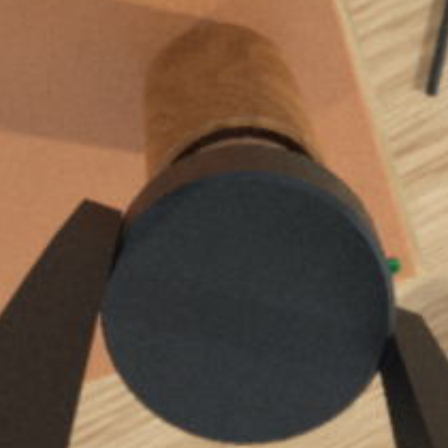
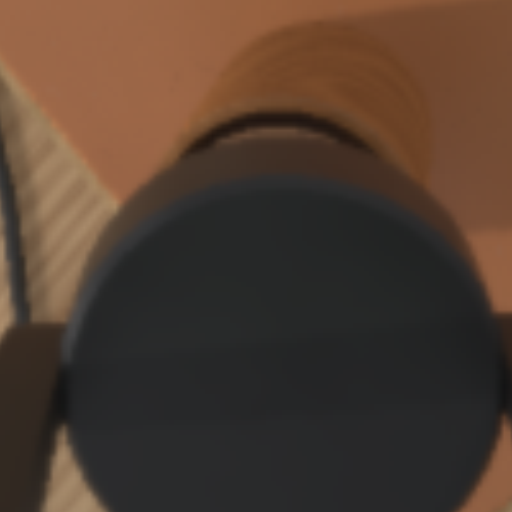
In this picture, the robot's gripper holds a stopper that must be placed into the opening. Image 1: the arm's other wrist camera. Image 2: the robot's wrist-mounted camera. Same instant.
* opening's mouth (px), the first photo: [242, 205]
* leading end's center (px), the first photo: [244, 216]
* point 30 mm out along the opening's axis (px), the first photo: [261, 300]
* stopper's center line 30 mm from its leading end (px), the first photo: [247, 294]
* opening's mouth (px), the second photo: [281, 236]
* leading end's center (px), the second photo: [277, 246]
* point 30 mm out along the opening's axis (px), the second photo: [249, 327]
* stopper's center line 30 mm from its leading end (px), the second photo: [282, 363]
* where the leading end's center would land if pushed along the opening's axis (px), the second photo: [281, 236]
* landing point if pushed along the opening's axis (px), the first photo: [242, 205]
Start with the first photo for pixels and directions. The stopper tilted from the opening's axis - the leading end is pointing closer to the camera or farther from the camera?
farther
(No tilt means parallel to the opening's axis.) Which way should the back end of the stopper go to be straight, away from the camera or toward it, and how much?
Away from the camera, 7 degrees.
